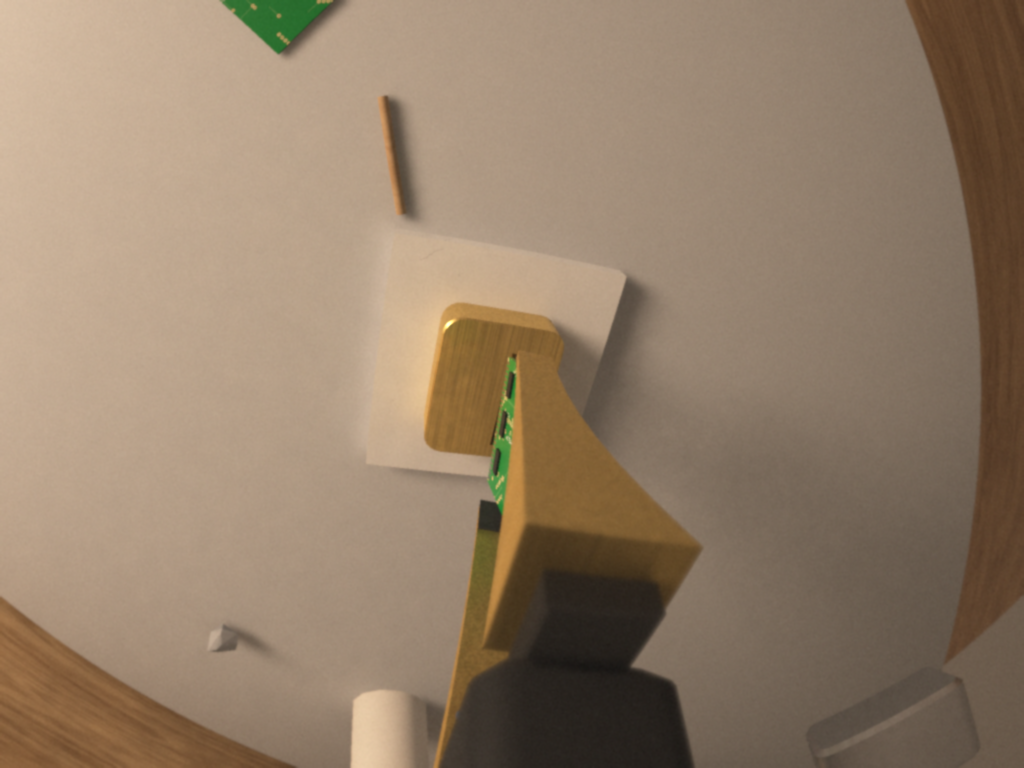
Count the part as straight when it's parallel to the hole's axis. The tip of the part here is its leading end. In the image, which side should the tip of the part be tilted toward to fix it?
Right

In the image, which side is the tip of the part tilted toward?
Left

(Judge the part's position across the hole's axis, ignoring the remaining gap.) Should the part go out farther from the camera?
Yes

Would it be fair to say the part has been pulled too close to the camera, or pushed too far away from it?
pulled

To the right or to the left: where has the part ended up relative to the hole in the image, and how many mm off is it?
To the left, 3.2 mm

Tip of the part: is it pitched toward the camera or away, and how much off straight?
Away, 16°
